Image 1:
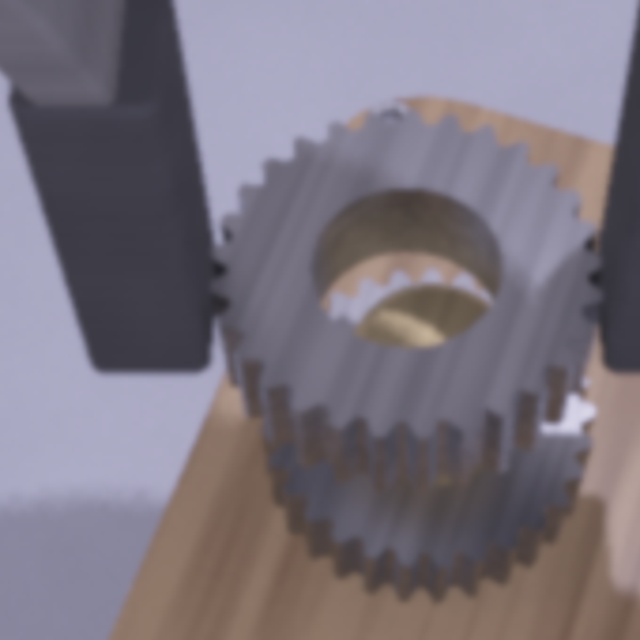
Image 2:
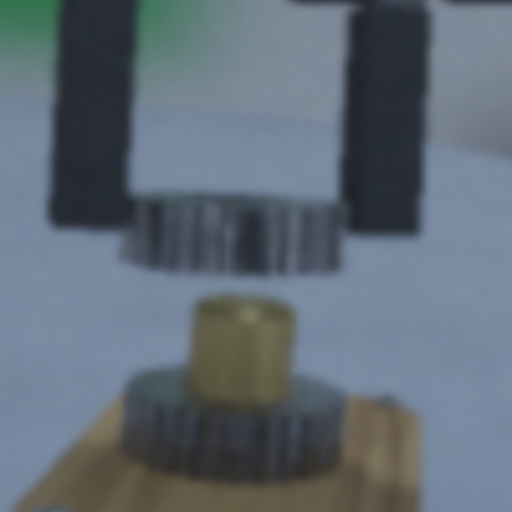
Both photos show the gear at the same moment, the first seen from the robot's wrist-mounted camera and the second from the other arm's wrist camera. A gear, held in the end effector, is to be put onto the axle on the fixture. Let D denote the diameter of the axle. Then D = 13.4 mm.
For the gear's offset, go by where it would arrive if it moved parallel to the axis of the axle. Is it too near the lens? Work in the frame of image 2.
Yes

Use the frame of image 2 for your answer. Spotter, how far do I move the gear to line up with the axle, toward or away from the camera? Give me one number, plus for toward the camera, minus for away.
-1 mm

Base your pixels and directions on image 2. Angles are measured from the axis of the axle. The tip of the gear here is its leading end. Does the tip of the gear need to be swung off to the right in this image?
No.

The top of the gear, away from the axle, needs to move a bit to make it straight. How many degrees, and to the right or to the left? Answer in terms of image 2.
3° to the right

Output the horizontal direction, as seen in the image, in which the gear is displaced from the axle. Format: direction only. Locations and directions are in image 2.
left

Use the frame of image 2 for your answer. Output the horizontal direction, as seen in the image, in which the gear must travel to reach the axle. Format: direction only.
right
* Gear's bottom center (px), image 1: (407, 328)
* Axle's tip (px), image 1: (435, 348)
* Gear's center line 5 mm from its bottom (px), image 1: (407, 290)
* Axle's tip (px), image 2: (246, 301)
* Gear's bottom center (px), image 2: (233, 264)
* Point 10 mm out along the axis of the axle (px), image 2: (254, 222)
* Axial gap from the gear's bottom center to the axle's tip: 5 mm
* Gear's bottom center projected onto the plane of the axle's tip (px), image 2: (229, 301)
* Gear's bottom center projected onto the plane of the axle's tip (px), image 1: (405, 358)
